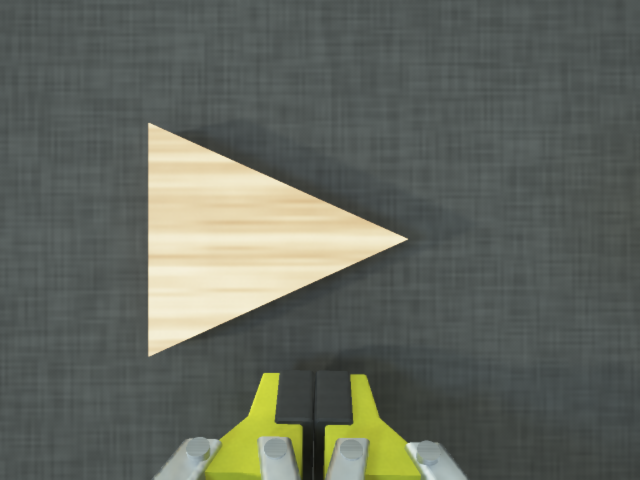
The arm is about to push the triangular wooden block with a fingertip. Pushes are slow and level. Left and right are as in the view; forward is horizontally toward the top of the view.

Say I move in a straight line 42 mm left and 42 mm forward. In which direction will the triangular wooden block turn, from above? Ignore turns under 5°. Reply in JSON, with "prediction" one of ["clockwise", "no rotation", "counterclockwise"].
{"prediction": "clockwise"}

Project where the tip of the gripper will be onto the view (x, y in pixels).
(145, 235)
